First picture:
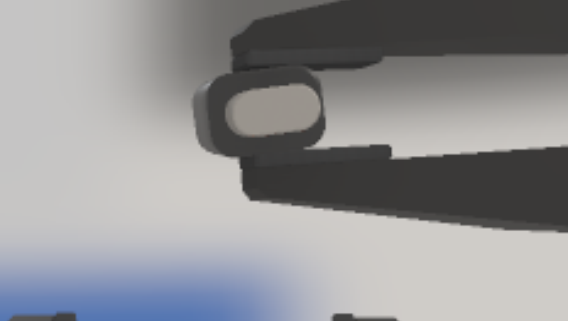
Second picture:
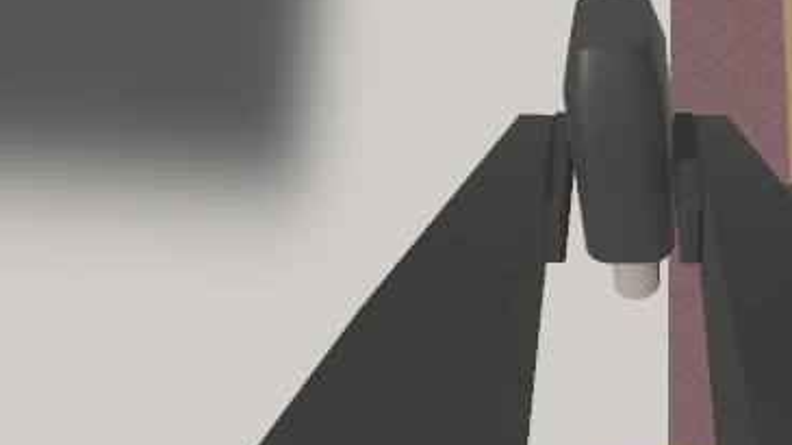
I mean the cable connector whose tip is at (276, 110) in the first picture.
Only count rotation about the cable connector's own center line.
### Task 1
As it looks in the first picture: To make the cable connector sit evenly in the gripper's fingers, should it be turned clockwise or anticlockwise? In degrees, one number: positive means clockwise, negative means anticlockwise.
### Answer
3.3
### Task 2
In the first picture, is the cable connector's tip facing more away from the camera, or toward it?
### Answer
Toward
